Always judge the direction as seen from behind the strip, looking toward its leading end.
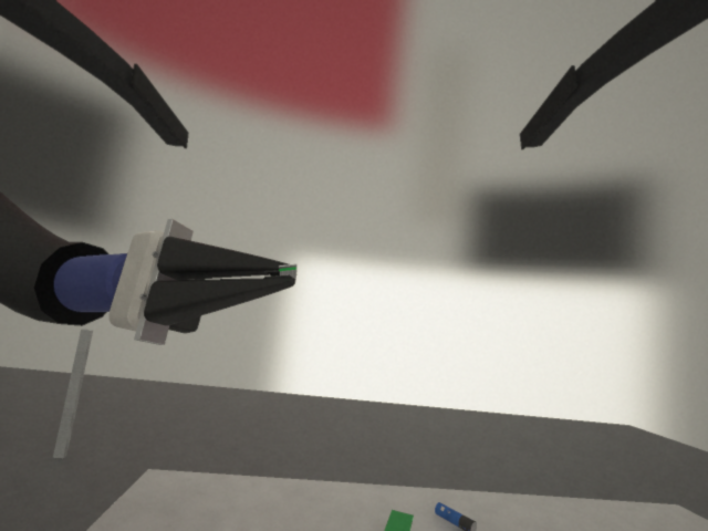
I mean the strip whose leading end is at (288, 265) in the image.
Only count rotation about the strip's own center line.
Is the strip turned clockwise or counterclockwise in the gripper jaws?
clockwise

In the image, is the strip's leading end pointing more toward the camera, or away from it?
toward
